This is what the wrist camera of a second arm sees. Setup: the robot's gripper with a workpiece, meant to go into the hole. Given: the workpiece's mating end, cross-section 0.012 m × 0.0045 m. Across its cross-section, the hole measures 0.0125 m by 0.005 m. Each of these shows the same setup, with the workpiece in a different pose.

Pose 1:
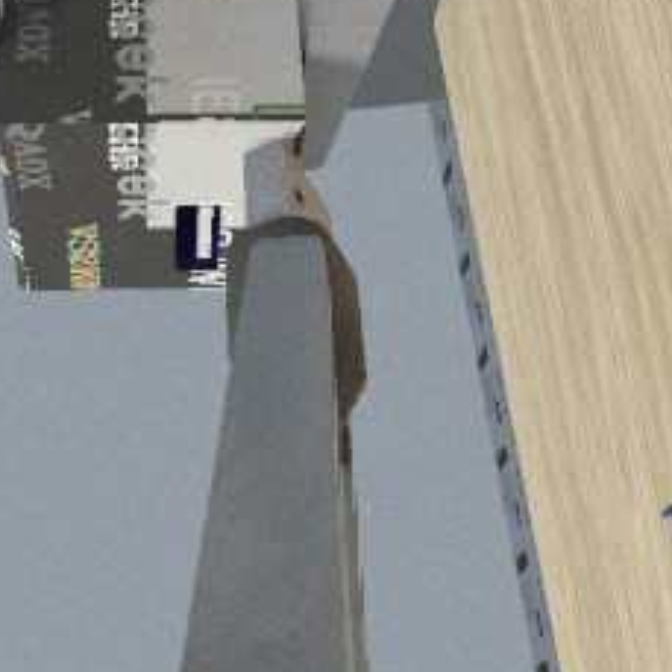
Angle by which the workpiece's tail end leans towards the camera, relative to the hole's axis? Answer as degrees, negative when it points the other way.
11
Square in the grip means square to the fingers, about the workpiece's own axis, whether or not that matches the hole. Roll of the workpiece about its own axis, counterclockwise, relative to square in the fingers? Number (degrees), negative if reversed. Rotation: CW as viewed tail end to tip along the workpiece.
18
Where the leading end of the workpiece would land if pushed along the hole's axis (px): [287, 170]
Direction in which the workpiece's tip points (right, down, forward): [0.02, -0.76, 0.65]

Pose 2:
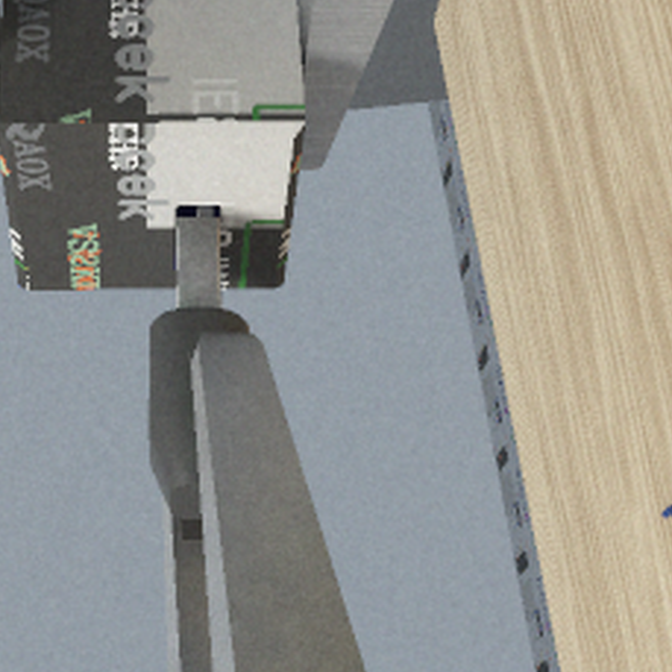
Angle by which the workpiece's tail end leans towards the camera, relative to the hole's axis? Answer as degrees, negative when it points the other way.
0
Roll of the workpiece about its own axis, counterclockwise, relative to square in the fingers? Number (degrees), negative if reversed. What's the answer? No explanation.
9
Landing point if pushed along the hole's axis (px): [196, 240]
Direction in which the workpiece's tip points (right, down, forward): [0.00, -0.87, 0.50]

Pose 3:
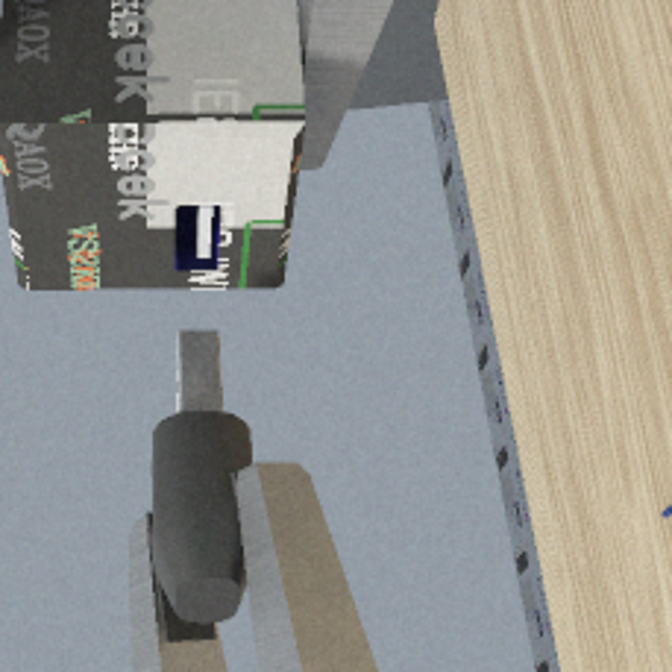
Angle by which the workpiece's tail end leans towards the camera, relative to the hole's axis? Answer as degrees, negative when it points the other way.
10
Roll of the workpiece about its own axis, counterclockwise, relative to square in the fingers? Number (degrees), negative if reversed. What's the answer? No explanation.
33
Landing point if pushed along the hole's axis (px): [195, 287]
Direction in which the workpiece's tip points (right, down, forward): [-0.02, -0.77, 0.64]
